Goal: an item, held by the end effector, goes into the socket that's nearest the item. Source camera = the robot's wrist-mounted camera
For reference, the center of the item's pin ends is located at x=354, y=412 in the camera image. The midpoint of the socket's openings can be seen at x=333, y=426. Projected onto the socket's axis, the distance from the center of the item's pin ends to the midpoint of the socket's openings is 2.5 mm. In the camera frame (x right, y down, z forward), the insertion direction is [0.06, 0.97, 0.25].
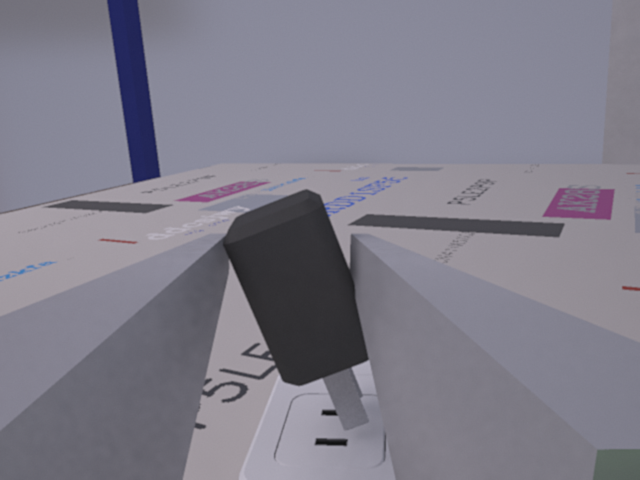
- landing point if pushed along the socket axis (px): x=354, y=421
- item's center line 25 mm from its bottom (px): x=318, y=324
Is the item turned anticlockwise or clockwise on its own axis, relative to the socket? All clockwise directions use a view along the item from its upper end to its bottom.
anticlockwise
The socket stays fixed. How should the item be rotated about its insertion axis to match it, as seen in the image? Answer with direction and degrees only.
clockwise 10 degrees
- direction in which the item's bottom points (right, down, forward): [0.37, 0.91, 0.20]
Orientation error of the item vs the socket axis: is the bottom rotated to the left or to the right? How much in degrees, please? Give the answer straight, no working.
right, 18 deg
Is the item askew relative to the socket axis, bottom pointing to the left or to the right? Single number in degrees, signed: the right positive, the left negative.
18
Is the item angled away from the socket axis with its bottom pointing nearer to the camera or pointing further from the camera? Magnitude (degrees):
nearer, 2 deg
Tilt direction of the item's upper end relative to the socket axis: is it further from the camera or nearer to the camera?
further
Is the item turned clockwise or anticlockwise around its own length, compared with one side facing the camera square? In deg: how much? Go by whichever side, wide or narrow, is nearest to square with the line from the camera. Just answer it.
clockwise, 6 deg
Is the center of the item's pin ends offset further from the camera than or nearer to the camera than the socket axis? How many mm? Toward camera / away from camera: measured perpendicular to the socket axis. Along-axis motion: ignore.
further, 2 mm
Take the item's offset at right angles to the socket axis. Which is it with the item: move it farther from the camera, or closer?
Move it closer to the camera, 2 mm.
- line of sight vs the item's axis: 61 deg
